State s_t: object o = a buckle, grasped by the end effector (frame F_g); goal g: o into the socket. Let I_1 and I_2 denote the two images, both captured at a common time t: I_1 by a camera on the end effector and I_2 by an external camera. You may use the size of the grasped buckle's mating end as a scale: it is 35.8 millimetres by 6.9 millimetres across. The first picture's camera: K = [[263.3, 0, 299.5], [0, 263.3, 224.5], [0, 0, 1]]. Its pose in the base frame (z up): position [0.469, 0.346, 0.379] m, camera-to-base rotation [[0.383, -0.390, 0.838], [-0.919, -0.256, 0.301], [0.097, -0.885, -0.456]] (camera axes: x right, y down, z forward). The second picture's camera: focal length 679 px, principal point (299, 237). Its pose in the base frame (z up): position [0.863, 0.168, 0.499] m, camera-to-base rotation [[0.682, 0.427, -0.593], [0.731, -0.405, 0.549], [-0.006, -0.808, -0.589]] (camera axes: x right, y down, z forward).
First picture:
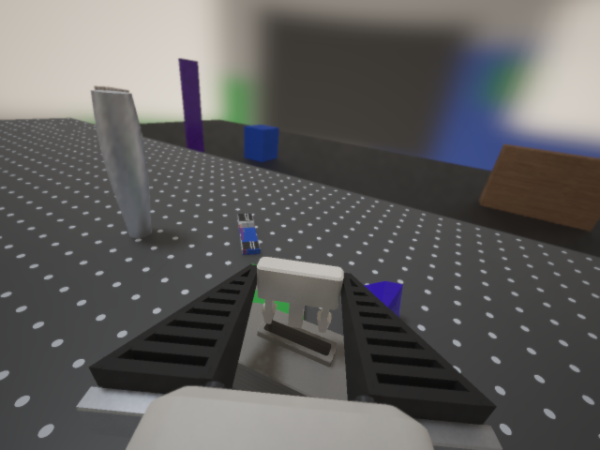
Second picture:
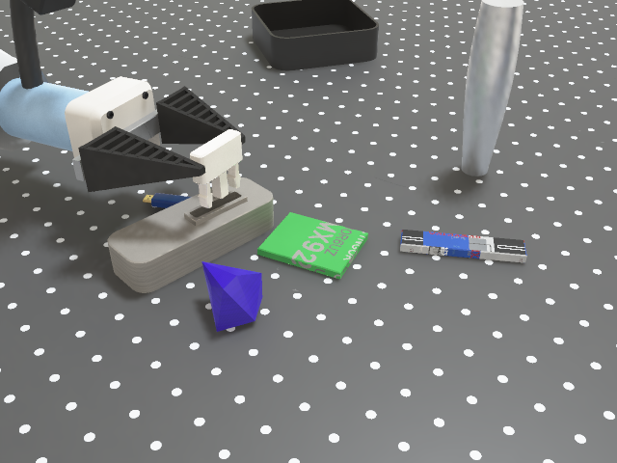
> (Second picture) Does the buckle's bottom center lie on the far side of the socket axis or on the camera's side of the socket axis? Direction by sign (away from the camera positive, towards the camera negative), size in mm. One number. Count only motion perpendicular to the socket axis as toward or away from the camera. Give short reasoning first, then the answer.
The second picture: bottom at (220, 195), socket at (216, 204)
The first picture: bottom at (295, 322), socket at (297, 336)
Let g be the gap along the axis, d the offset away from the second picture's camera, and s the offset to the right in the second picture
s ≈ 3.5 mm
In the second picture it looks 5.1 mm out along the axis: 0.84 g + 0.54 d = 5.1
In the first picture it looks 6.5 mm out along the axis: 0.64 g - 0.48 d + 0.6 s = 6.5
Solving: g = 6.4 mm, d = -0.6 mm
Answer: -0.6

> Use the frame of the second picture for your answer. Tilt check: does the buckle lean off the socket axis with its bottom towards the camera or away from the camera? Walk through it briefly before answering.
Bottom at (220, 195)
30 mm back along its center line: (216, 152)
If it were straight, that would be at (217, 153)
The difference has a component of 0.9 px away from the camera
At about 0.8 px/mm, that's 0.9 / 0.8 = 1.1 mm
Its back end leans asin(1.1 / 30) = 2° that way, so its bottom points towards the camera
Answer: towards

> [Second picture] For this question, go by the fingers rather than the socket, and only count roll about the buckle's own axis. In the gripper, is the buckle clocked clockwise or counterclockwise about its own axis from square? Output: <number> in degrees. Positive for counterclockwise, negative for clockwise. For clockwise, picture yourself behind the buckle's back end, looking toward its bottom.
-5

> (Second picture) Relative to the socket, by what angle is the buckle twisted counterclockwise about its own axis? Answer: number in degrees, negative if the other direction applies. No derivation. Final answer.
+15
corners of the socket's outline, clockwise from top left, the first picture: (269, 318), (332, 344), (327, 356), (262, 328)
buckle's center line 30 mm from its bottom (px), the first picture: (299, 278)
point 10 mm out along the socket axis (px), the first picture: (298, 323)
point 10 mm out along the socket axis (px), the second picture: (214, 190)
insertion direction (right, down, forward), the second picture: [0.01, 0.81, 0.59]
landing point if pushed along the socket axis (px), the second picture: (221, 204)
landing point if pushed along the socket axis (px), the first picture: (294, 331)

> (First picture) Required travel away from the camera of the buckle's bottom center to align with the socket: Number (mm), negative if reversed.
-3.1

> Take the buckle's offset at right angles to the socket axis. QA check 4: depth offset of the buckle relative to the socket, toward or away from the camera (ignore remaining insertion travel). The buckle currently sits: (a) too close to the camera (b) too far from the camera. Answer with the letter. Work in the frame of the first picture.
b
